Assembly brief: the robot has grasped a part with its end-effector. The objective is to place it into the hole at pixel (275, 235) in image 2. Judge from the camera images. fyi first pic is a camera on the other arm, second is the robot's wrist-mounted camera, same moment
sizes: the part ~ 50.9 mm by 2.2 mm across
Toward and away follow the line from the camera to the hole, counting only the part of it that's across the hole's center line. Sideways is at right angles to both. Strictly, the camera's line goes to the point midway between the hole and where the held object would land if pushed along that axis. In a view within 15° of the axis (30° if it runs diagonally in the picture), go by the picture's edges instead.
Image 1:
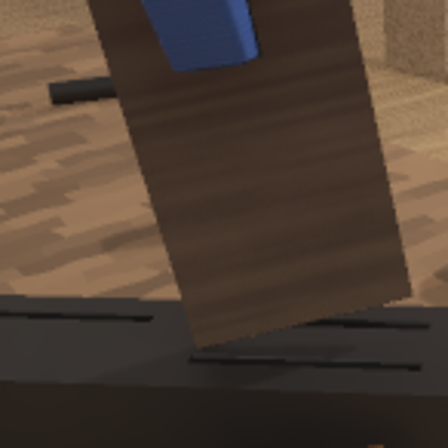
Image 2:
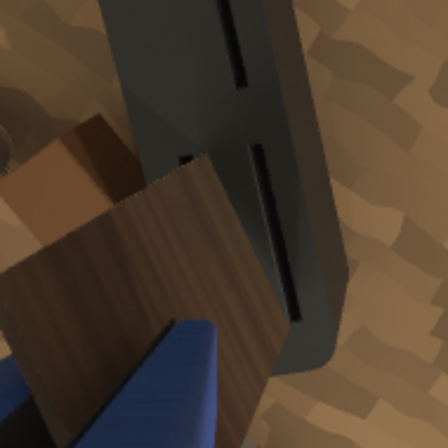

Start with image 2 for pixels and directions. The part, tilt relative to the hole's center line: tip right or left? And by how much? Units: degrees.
4.1 degrees right

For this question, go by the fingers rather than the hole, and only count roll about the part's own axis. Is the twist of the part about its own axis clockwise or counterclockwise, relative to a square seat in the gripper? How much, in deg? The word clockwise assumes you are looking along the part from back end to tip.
25.6 degrees counterclockwise

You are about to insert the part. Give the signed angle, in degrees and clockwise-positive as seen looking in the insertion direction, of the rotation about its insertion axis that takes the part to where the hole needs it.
+15.6°

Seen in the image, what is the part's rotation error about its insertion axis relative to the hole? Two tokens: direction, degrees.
anticlockwise 15.6

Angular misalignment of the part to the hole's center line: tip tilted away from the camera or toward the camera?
away
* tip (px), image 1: (306, 321)
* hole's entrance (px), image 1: (320, 322)
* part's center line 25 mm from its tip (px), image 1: (279, 220)
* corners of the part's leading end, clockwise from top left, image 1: (197, 345), (412, 294), (413, 297), (197, 349)
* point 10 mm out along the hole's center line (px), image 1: (317, 284)
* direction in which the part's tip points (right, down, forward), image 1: [0.18, 0.87, 0.45]
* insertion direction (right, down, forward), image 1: [0.02, 0.86, 0.50]
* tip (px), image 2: (244, 241)
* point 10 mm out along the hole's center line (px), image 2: (266, 255)
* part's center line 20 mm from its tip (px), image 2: (221, 271)
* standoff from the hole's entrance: 4.0 mm
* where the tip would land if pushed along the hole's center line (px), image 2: (249, 233)
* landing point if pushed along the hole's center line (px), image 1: (307, 336)

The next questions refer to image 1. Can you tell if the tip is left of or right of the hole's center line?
left

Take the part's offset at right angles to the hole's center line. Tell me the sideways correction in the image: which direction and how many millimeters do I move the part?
Right, 3.3 mm

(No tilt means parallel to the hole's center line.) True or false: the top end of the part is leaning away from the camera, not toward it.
True

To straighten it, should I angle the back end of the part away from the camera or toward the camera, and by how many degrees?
Toward the camera, 4.2 degrees
